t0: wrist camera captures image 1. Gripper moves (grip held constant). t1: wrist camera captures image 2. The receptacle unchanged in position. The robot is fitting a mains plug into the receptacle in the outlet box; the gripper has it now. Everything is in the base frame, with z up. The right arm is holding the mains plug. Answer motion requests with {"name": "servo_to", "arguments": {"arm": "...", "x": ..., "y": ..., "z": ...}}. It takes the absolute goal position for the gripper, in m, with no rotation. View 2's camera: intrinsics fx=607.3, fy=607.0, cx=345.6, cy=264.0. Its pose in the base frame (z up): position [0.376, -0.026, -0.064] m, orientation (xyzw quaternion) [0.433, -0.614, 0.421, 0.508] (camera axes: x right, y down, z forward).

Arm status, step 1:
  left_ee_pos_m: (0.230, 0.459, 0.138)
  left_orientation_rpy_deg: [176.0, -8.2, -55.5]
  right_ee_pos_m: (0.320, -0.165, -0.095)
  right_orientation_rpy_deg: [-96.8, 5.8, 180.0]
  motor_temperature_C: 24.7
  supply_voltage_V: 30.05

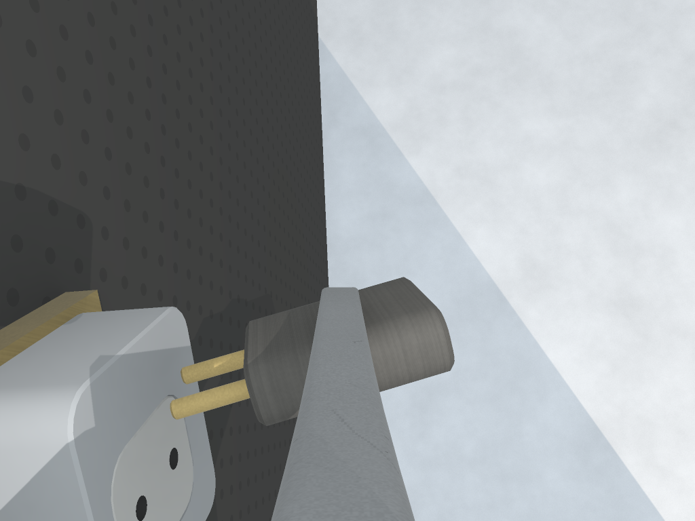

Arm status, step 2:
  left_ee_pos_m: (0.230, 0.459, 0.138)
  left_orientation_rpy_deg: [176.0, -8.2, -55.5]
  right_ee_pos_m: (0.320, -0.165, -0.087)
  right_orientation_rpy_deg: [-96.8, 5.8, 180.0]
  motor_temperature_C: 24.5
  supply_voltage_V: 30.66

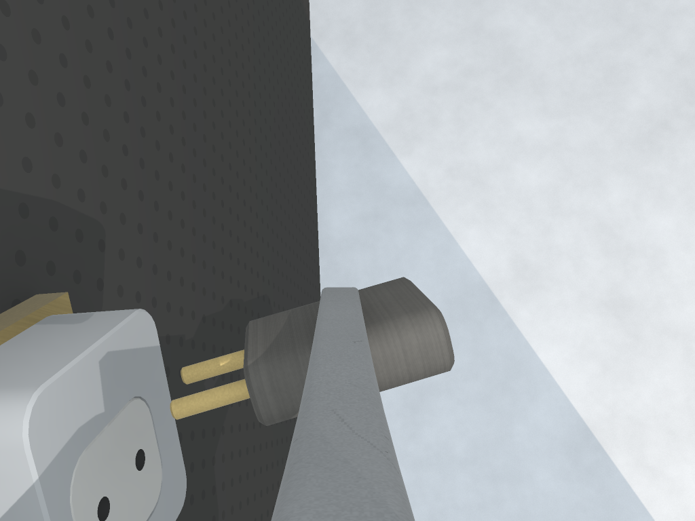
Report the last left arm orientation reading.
[176.0, -8.2, -55.5]
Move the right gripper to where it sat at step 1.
{"name": "servo_to", "arguments": {"arm": "right", "x": 0.320, "y": -0.165, "z": -0.095}}
